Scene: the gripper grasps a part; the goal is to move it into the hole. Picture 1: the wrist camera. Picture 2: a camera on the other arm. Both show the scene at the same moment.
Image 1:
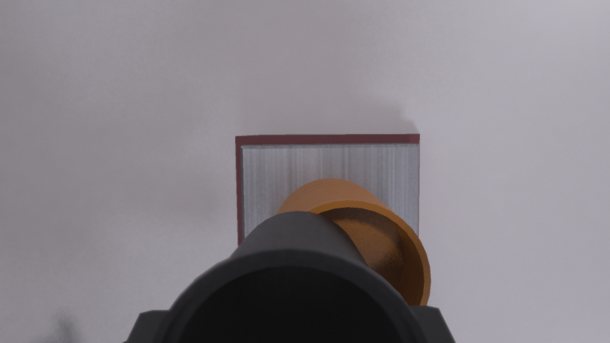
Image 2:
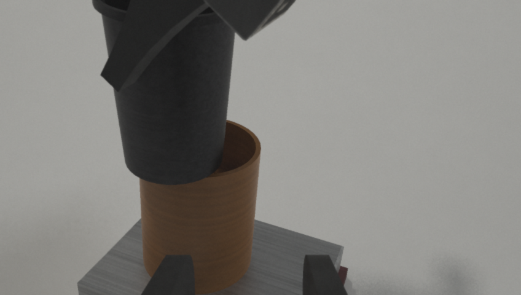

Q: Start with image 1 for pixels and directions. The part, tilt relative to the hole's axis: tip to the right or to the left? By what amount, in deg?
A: Right, 2°
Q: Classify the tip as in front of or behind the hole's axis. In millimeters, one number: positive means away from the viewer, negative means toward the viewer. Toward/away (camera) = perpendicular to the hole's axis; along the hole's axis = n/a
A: -4.5
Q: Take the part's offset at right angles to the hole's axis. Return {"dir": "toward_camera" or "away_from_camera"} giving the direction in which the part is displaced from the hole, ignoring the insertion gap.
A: {"dir": "toward_camera"}
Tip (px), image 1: (298,273)
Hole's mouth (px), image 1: (348,282)
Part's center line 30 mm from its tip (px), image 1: (293,340)
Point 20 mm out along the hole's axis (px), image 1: (363,323)
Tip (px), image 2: (174,156)
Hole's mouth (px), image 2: (200,143)
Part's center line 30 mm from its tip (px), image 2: (171,48)
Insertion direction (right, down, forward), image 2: [-0.08, 0.86, 0.50]
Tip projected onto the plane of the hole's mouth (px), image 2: (174,158)
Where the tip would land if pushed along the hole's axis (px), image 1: (298,272)
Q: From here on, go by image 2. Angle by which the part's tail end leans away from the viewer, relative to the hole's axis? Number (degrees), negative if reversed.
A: -2
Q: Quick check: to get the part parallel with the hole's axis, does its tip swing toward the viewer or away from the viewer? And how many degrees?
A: Toward, 2°
